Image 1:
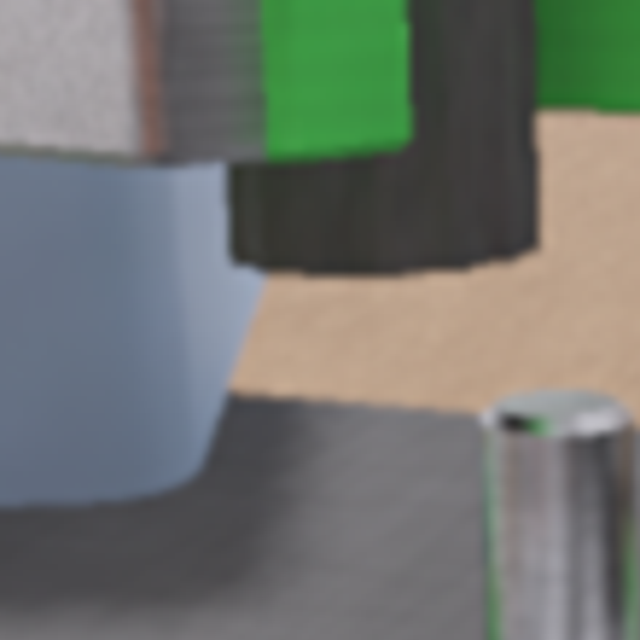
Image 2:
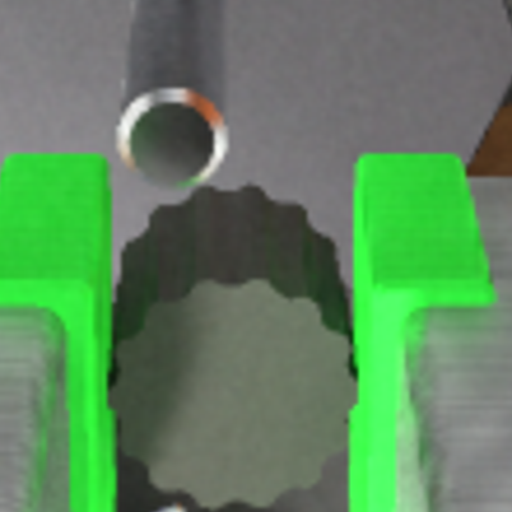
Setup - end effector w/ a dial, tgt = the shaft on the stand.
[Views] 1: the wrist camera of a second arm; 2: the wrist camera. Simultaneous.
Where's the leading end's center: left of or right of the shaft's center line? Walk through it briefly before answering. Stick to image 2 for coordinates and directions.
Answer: Leading end at (229, 291), shaft at (172, 142)
Gap along the axis ≈ 7.7 mm
Pushed straight on, it lands at (229, 248)
Its miss has a component of 59.9 px right
Scale that way ≈ 13.41 px/mm
Offset = 59.9 / 13.41 = 4.5 mm
Answer: right
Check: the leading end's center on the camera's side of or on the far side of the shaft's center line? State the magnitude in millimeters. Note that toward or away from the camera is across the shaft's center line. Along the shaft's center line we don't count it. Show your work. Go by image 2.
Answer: Image 2: leading end at (229, 291), shaft at (172, 142)
Image 1: leading end at (385, 252), shaft at (556, 402)
Let g be the gap along the axis, d the offset away from image 2's camera, and s the offset to the right in image 2
s ≈ 4.5 mm
In image 2 it looks 10.4 mm out along the axis: 0.36 g + 0.93 d - 0.03 s = 10.4
In image 1 it looks 8.2 mm out along the axis: 0.98 g + 0.16 d - 0.14 s = 8.2
Solving: g = 7.6 mm, d = 8.4 mm
Answer: 8.4 mm to the far side
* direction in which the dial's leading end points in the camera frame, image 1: [0.04, 0.97, 0.26]
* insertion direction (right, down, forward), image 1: [0.04, 0.97, 0.24]
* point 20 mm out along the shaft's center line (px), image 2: (165, 250)
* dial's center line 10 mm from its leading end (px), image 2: (232, 350)
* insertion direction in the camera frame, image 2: [0.00, -0.30, 0.95]
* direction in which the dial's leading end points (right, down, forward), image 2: [-0.02, -0.28, 0.96]
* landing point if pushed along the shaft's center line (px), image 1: (390, 393)
